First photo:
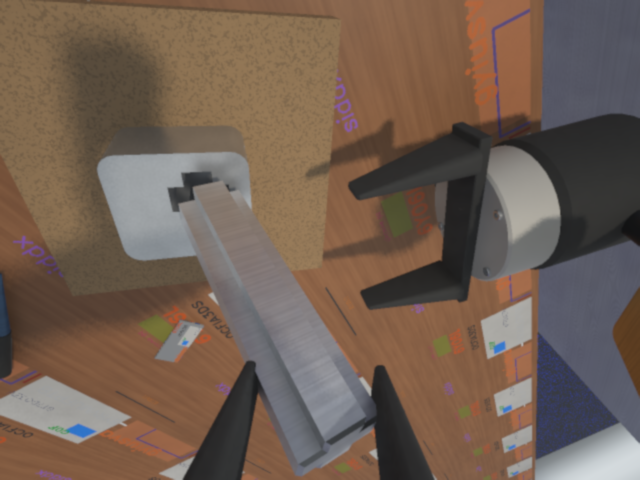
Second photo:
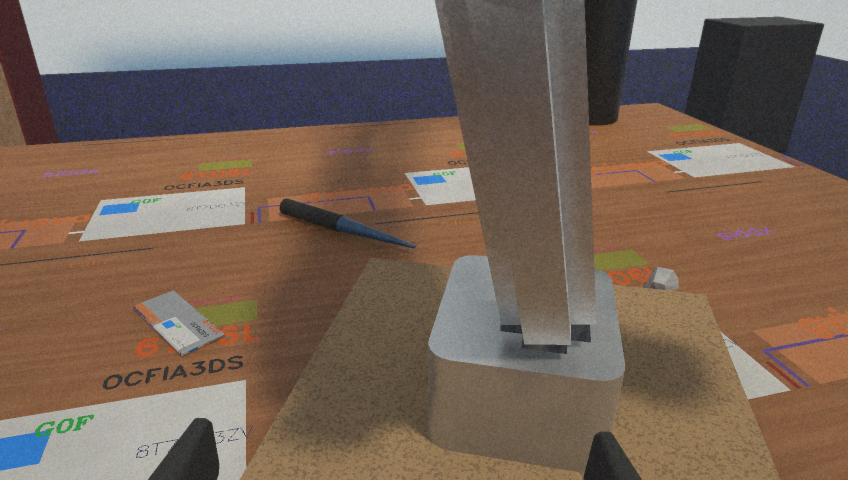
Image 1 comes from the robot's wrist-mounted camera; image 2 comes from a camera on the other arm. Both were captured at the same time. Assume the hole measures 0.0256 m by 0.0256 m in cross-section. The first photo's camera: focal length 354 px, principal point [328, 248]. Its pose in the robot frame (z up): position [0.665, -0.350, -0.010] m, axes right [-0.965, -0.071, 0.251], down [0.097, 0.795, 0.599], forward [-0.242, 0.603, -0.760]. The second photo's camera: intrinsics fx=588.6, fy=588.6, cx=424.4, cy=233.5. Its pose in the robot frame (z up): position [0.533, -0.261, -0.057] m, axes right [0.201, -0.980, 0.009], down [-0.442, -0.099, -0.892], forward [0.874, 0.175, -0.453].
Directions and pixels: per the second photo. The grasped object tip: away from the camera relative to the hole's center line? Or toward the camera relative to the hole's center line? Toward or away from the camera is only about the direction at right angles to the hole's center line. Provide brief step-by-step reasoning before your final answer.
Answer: The second photo: tip at [548, 310], hole at [545, 324]
The first photo: tip at [210, 206], hole at [200, 198]
Let g be the gap along the axis, d the offset away from the second photo's camera, and s the offset to the right in the second photo
s ≈ 0.5 mm
In the second photo it looks 4.0 mm out along the axis: 0.82 g + 0.57 d = 4.0
In the first photo it looks 4.1 mm across the axis (right is positive): -0.99 d - 0.13 s = 4.1
Solving: g = 7.8 mm, d = -4.2 mm
Answer: Toward
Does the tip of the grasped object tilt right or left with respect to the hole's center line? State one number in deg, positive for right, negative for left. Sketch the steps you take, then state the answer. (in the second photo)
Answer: Tip at [548, 310]
50 mm back along its center line: [531, 167]
If it were straight, that would be at [570, 138]
The difference has a component of 33.2 px left
At about 4.36 px/mm, that's 33.2 / 4.36 = 7.6 mm
Its back end leans asin(7.6 / 50) = 9° that way, so its tip points right
Answer: 9
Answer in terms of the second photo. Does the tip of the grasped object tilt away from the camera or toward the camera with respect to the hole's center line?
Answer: Away
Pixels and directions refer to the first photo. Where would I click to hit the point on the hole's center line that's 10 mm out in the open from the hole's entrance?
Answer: [200, 209]
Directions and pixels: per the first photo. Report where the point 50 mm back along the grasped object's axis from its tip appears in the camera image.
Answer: [255, 290]
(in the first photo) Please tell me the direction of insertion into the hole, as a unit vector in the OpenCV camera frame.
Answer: [-0.25, -0.60, 0.76]
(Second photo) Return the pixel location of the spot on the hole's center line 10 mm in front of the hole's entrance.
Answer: [548, 295]
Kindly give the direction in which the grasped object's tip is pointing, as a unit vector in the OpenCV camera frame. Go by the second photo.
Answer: [0.21, 0.73, 0.65]
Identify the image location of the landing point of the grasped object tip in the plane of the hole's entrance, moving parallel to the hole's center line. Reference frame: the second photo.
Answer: [545, 332]
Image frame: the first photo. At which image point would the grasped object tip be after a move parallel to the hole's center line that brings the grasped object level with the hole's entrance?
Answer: [210, 197]
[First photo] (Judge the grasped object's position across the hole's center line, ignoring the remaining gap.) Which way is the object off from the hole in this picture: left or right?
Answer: right
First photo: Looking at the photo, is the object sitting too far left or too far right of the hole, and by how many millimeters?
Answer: Too far right, 4.1 mm
